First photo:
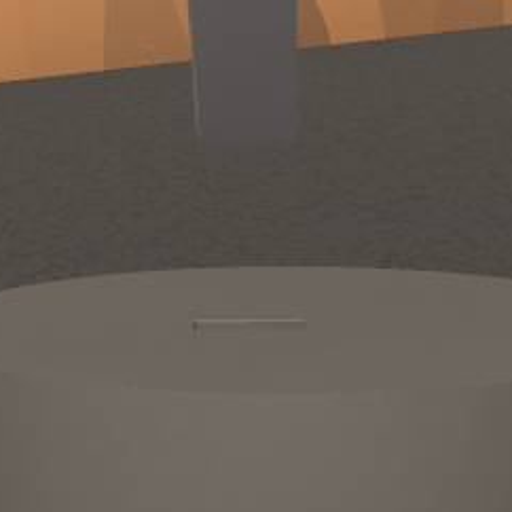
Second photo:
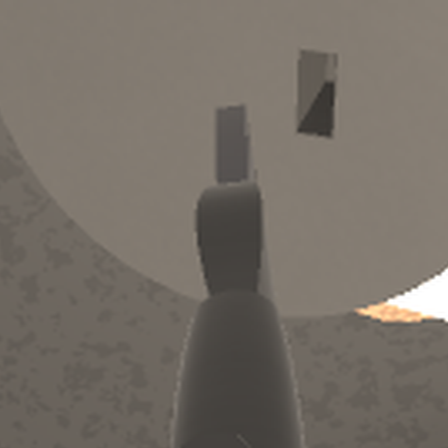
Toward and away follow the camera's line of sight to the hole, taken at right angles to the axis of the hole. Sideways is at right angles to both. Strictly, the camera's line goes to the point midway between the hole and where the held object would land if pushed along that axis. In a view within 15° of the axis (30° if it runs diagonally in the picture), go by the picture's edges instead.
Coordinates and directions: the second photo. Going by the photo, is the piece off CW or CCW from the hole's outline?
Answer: It's off 9° CCW.
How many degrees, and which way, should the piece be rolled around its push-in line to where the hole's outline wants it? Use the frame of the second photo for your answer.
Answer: 9° clockwise.
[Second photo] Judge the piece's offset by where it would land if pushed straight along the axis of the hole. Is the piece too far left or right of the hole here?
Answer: left
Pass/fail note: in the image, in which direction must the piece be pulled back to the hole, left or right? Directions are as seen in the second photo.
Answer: Right
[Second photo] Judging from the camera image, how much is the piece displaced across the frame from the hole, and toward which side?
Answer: 2.8 mm toward the left
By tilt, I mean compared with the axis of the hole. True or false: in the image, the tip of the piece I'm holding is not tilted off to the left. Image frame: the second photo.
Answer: False
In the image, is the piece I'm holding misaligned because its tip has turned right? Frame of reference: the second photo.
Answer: No
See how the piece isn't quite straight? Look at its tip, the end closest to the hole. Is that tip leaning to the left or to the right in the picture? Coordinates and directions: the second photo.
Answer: Left
